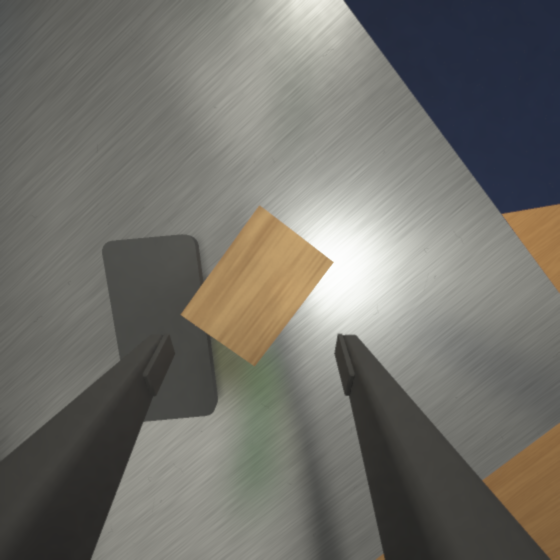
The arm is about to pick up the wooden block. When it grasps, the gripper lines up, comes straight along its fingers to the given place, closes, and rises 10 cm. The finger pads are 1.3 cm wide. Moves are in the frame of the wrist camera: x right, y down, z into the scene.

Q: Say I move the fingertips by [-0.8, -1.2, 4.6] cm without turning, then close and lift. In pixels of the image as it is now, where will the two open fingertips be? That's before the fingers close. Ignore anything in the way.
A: [191, 305] and [306, 306]

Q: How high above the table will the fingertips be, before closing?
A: 5.3 cm

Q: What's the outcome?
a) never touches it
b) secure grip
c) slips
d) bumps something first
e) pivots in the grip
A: b

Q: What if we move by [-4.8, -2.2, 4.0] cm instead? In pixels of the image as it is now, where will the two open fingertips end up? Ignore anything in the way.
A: [121, 289] and [241, 290]

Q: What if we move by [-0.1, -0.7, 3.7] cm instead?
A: [197, 315] and [319, 315]
